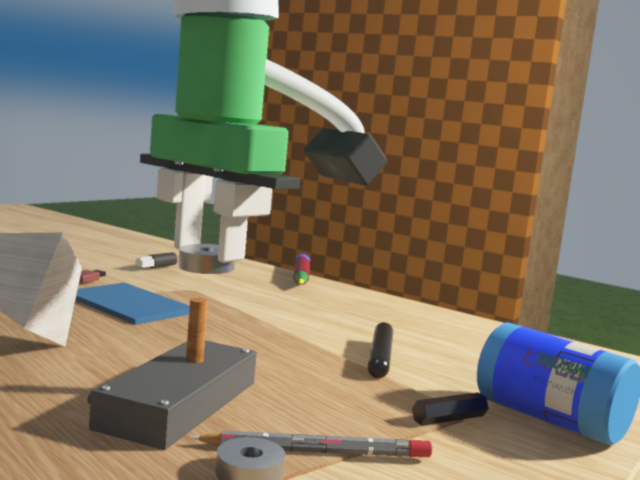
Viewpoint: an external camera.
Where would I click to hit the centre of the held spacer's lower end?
(206, 267)

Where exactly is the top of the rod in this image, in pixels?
(198, 299)

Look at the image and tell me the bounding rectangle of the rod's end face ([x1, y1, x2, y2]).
[189, 297, 207, 302]

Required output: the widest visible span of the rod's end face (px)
18 px

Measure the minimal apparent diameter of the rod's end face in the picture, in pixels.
5 px

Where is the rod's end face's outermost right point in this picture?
(207, 300)

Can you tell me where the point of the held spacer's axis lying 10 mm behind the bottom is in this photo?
(207, 251)

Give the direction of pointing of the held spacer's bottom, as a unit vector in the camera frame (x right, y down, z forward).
[-0.07, 0.98, 0.18]

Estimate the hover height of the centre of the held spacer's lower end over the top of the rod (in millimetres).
19.2 mm

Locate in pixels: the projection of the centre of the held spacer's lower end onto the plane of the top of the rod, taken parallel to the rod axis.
(204, 298)

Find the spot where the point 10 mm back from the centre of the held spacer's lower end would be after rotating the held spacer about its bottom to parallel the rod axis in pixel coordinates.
(207, 251)

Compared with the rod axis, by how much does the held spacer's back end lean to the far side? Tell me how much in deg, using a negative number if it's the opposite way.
0

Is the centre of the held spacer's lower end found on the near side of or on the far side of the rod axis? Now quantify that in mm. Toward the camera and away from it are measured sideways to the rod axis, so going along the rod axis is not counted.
Can't tell exactly from this view: somewhere between 1.0 mm to the far side and 11.0 mm to the far side. I'd look again from closer, or from another side.

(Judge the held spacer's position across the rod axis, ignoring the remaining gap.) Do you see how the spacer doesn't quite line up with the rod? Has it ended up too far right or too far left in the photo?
It's ended up too far right.
